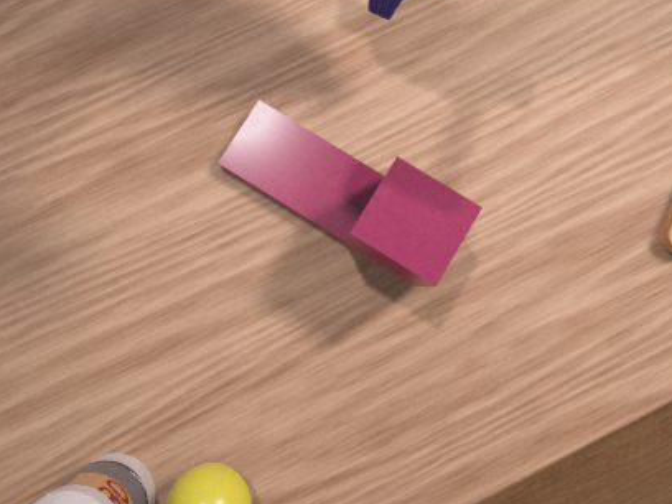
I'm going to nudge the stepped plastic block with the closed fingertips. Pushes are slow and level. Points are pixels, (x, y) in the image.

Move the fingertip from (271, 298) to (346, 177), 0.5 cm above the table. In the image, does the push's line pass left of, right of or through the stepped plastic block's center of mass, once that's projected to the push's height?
Left of it

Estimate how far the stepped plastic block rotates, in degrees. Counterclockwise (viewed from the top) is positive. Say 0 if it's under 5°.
-37
